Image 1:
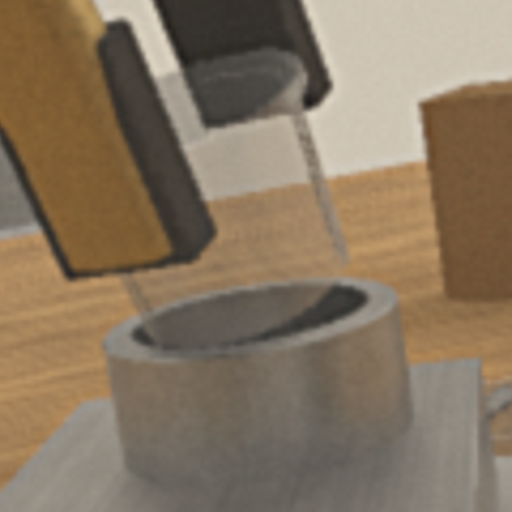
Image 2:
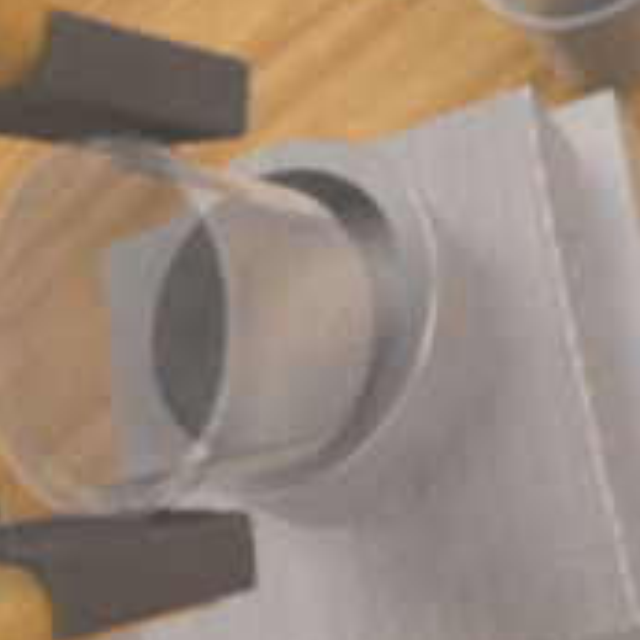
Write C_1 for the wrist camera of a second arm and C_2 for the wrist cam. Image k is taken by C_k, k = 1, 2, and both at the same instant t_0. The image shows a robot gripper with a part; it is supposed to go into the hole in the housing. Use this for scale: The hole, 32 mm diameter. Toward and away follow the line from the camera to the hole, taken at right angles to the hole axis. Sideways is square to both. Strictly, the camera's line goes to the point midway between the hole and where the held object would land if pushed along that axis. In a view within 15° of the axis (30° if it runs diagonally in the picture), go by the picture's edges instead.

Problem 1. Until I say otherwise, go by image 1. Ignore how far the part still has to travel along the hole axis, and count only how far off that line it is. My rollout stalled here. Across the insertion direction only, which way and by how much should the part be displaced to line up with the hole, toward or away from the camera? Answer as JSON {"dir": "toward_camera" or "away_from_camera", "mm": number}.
{"dir": "away_from_camera", "mm": 3.6}
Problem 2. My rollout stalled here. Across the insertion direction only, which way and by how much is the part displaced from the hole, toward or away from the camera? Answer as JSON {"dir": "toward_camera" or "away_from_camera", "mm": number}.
{"dir": "toward_camera", "mm": 3.6}
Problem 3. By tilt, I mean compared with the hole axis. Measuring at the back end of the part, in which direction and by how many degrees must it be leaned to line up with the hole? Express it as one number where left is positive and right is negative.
-12°
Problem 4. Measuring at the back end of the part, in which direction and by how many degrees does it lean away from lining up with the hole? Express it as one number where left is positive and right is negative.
+12°
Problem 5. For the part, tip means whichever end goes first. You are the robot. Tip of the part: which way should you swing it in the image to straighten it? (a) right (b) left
b
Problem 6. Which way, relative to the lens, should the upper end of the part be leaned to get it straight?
Away from the lens
